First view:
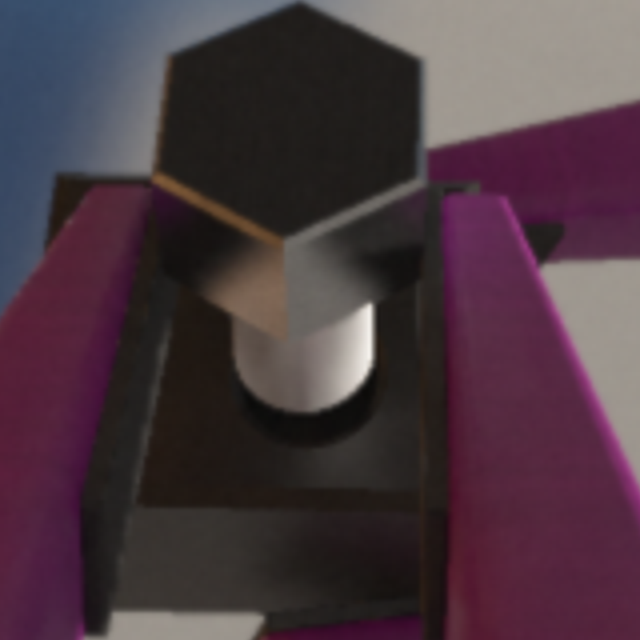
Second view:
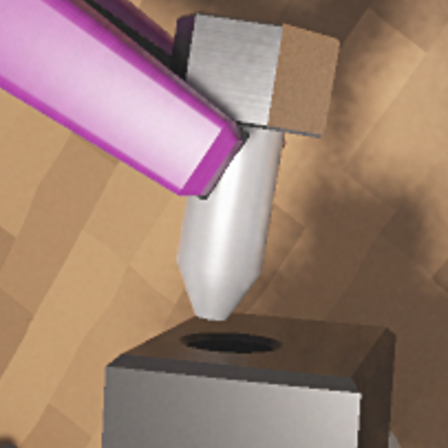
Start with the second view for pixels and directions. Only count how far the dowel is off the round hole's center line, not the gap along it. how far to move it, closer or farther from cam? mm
closer, 1 mm
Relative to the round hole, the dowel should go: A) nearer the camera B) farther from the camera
A
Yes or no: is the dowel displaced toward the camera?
No
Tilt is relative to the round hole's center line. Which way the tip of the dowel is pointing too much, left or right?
It points too much to the left.
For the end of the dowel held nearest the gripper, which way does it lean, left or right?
right
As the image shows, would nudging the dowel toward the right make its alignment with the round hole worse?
No
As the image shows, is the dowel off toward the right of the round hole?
No
